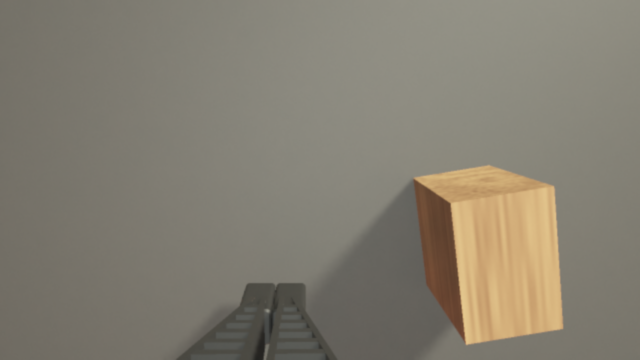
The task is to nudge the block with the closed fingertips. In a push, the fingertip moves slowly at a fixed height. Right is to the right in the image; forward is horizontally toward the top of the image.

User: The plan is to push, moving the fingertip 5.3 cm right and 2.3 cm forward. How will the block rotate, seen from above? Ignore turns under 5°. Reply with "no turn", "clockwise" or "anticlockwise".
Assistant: clockwise
